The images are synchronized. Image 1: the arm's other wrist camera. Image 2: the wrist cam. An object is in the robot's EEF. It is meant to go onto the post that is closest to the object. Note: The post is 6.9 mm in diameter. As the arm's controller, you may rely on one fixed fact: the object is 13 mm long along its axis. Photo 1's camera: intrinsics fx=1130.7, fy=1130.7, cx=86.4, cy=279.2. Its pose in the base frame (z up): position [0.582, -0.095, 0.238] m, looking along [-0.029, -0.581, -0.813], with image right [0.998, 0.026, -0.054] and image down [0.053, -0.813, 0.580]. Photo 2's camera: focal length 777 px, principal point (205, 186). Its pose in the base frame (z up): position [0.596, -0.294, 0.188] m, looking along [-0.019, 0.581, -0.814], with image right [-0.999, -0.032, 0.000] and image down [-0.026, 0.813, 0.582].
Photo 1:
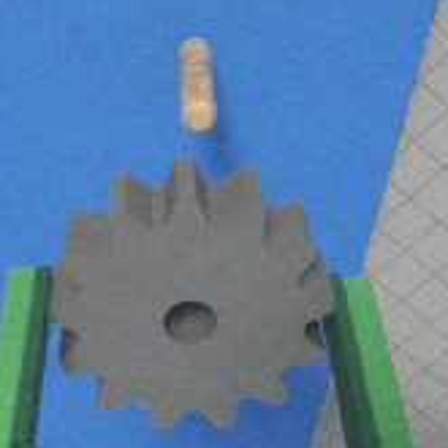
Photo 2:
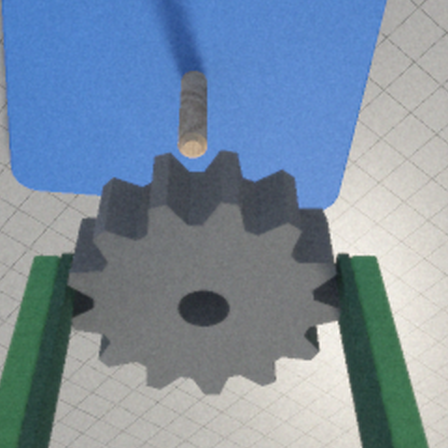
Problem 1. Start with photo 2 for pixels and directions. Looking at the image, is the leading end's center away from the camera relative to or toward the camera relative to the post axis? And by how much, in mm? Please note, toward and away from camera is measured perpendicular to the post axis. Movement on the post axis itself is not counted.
toward, 6.3 mm
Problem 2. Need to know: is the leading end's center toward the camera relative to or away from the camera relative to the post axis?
toward
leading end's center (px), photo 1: (187, 276)
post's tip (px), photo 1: (199, 120)
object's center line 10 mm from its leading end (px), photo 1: (189, 310)
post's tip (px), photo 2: (192, 148)
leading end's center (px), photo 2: (204, 253)
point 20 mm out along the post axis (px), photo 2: (191, 200)
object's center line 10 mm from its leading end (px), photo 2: (203, 293)
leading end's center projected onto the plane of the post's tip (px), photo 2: (204, 124)
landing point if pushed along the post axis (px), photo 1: (183, 148)
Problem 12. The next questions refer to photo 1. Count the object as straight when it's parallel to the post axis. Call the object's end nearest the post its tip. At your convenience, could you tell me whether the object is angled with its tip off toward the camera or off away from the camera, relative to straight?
Away
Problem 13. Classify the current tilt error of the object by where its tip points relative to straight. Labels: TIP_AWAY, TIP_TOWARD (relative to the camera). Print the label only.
TIP_AWAY
